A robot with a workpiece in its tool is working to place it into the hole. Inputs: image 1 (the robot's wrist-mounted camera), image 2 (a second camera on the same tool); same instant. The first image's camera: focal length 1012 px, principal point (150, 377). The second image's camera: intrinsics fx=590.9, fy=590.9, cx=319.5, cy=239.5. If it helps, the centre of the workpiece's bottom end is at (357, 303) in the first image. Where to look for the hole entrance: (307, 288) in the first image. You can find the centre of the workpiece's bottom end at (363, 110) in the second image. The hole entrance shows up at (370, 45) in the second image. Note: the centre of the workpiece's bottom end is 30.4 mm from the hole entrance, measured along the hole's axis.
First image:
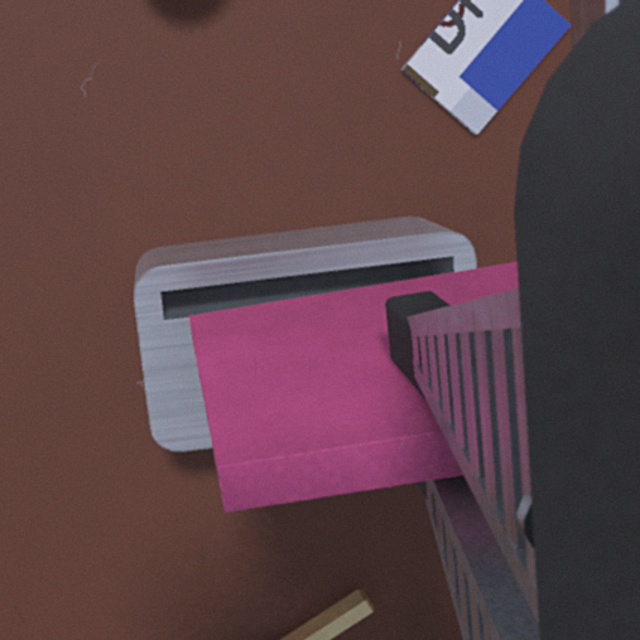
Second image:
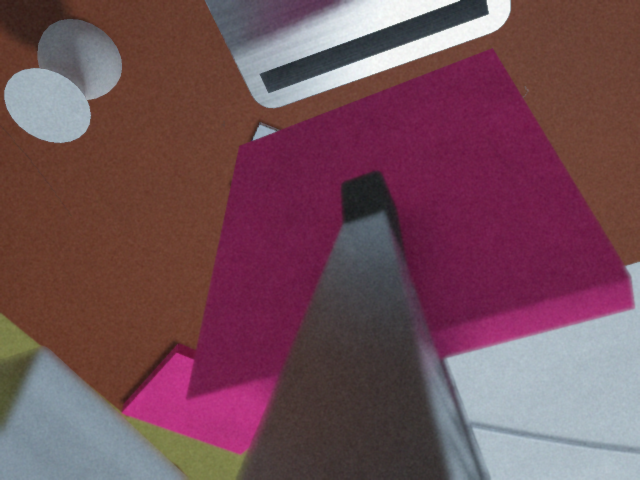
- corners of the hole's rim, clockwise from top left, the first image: (160, 291), (453, 255), (454, 285), (163, 320)
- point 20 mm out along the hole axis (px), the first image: (322, 305)
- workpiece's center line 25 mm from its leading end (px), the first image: (387, 337)
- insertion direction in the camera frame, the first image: [0.00, -0.26, 0.97]
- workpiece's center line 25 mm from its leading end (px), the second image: (370, 165)
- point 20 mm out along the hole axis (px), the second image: (377, 77)
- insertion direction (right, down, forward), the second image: [-0.02, -0.65, 0.76]
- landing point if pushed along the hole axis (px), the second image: (355, 57)
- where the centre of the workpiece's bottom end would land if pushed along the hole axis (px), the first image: (329, 277)

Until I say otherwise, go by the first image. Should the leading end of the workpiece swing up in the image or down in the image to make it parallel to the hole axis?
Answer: down

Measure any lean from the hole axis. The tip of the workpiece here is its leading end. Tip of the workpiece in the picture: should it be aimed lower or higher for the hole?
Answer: lower

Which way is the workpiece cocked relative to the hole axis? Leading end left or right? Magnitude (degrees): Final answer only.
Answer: left, 0.5 deg

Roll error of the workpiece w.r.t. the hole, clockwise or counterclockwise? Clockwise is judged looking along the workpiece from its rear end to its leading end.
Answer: counterclockwise

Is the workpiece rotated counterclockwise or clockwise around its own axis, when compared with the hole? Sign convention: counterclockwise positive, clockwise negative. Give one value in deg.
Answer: 2.5

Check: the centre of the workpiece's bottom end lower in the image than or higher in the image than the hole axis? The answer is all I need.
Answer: higher

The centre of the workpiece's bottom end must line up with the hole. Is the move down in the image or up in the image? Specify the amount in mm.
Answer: down, 2.4 mm

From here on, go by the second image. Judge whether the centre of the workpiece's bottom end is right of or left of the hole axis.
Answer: left
